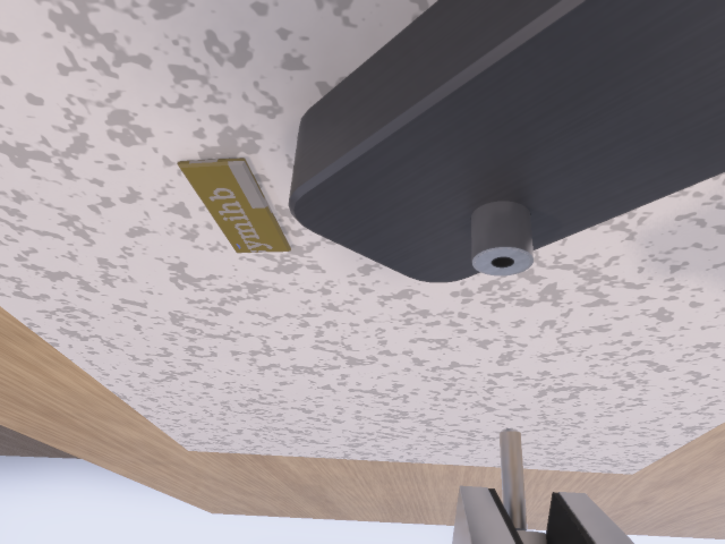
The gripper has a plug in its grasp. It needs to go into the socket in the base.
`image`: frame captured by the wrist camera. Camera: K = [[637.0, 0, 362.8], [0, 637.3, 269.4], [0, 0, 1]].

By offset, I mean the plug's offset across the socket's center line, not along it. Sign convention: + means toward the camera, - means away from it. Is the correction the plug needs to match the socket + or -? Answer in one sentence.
The correction is +.
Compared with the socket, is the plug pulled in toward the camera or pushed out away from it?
Pushed out
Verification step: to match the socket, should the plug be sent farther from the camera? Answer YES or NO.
NO
